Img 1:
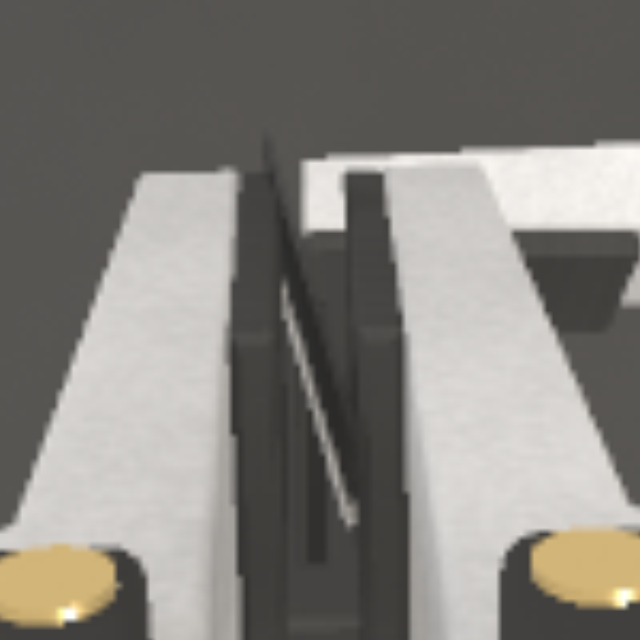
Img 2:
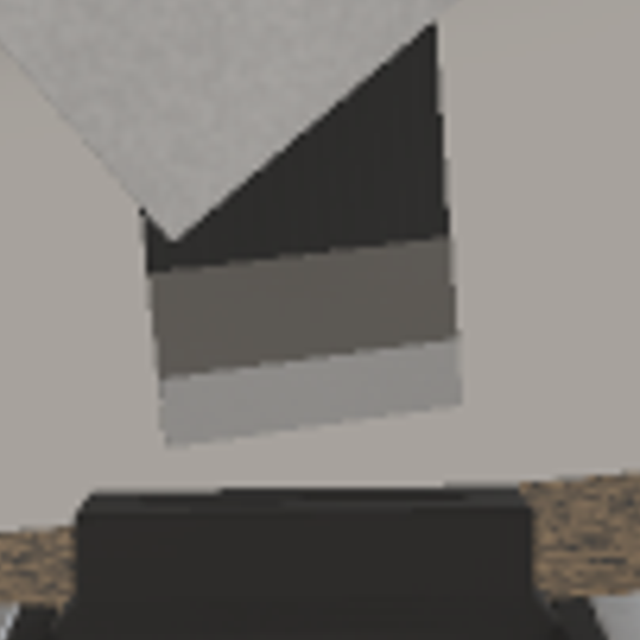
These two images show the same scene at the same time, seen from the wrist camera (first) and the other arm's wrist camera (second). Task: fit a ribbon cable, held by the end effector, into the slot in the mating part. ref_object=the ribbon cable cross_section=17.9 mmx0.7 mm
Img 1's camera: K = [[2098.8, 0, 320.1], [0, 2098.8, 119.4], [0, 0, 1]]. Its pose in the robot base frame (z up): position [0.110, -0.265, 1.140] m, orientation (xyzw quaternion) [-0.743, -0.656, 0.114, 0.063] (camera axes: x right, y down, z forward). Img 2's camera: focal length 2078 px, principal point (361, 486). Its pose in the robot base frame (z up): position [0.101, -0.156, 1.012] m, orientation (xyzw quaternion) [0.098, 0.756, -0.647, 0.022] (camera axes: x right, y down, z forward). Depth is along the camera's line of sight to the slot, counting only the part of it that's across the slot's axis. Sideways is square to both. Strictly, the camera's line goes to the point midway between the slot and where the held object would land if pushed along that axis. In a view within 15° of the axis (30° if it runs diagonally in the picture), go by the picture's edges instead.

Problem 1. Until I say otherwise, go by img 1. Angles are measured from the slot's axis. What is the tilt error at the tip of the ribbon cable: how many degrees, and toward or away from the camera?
5.9° away from the camera
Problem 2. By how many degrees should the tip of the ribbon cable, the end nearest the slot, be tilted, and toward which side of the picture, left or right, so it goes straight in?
3.7° to the right
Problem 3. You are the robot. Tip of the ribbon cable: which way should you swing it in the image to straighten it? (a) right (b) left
a
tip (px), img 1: (314, 399)
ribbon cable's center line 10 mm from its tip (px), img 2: (301, 254)
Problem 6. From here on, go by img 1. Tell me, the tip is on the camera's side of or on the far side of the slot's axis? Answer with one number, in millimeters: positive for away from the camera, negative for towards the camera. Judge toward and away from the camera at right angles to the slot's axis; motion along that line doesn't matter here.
0.5
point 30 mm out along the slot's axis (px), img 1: (256, 295)
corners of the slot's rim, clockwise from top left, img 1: (299, 299), (323, 298), (326, 561), (300, 562)
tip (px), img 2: (316, 425)
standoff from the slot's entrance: 4.4 mm
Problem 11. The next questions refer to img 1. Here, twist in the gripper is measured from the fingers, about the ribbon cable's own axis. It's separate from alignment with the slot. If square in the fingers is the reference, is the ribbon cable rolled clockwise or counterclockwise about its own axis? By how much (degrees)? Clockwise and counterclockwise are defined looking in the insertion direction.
14.3° counterclockwise
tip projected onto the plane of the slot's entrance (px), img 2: (317, 500)
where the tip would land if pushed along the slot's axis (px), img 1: (321, 416)
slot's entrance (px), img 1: (312, 427)
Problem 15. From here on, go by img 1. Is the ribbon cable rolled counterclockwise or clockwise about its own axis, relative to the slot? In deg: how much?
15.4° counterclockwise
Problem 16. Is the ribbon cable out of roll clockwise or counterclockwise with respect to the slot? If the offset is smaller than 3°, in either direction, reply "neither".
counterclockwise
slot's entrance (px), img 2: (304, 498)
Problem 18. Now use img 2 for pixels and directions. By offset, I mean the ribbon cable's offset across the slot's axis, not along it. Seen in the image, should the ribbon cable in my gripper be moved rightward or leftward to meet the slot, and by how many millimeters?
Leftward, 0.8 mm
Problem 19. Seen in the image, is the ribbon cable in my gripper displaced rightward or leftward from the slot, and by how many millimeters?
Rightward, 0.8 mm
